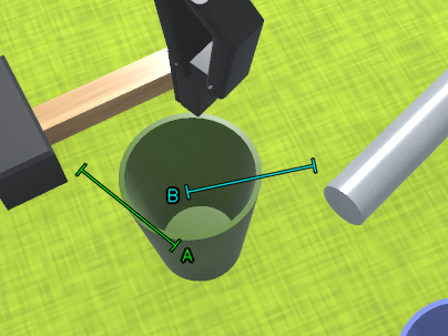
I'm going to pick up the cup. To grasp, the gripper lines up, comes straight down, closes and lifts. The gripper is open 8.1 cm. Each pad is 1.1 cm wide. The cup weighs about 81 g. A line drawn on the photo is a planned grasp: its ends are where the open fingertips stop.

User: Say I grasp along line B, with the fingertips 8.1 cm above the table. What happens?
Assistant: It's held firmly, and lifts cleanly.
